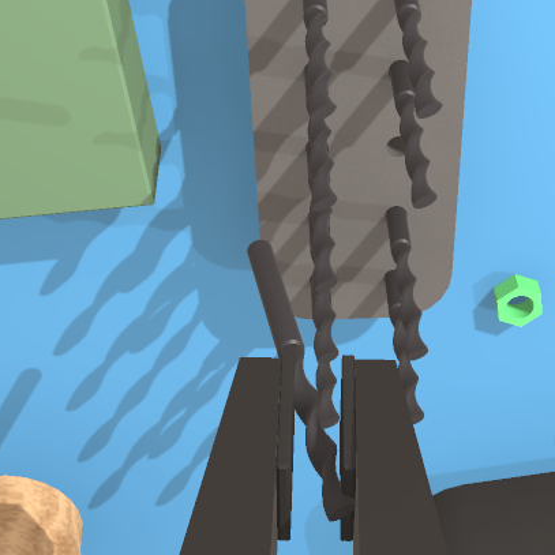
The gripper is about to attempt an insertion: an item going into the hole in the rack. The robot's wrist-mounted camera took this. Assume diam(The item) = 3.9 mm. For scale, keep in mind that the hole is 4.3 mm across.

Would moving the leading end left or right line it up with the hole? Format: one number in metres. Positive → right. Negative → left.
+0.0246
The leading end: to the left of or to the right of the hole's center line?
Left
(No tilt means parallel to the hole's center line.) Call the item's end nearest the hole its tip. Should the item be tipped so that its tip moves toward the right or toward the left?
Its tip should move toward the right.
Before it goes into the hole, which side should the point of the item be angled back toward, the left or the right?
It should be angled back toward the right.
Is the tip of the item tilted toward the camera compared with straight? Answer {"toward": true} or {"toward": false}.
{"toward": true}
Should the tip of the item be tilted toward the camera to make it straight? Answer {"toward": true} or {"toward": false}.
{"toward": false}
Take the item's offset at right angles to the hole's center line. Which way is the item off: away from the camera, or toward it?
toward
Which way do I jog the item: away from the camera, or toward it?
away
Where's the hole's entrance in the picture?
(398, 146)
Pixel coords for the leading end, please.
(259, 248)
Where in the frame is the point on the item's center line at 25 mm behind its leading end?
(291, 352)
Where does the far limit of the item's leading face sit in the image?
(260, 259)
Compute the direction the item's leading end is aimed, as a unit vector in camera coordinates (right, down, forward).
[-0.26, -0.68, 0.69]
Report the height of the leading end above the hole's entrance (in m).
0.0382 m
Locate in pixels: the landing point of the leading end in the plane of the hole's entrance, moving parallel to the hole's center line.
(259, 125)
